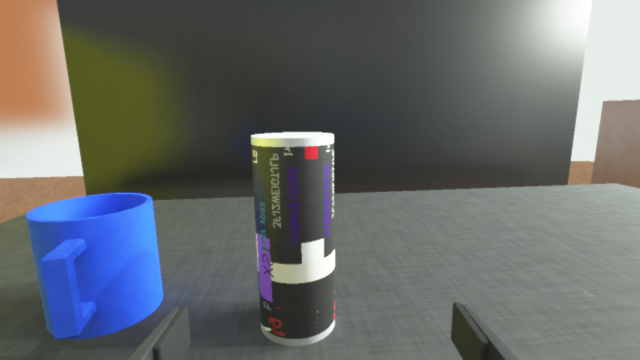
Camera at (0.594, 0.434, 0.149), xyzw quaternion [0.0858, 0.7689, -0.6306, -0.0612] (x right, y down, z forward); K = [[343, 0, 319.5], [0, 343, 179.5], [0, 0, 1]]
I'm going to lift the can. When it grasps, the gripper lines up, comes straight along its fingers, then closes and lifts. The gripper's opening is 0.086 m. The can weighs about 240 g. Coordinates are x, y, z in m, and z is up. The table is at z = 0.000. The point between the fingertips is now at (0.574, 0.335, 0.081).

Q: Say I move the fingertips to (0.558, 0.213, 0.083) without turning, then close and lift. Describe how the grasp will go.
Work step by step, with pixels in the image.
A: Open fingertips: (242, 211) and (369, 209)
Their height above the table: 0.083 m
Way in: clear.
The fingers overlap it by 0.027 m from their tips.
Width at the pads: 0.052 m
Once gripped, the pads press on it head-on.
Weight: about 240 g
Center of mass: (295, 233)
The pads can hold that.
Answer: It's held firmly, and lifts cleanly.

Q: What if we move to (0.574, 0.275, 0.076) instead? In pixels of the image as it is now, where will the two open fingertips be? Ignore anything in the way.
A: (209, 262) and (381, 259)

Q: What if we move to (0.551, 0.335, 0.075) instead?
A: (261, 331) and (510, 326)

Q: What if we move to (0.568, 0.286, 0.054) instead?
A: (223, 312) and (400, 310)

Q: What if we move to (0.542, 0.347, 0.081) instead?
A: (291, 333) and (566, 328)

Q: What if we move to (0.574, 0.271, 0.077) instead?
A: (209, 257) and (378, 254)

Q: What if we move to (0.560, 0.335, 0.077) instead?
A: (234, 328) and (488, 324)
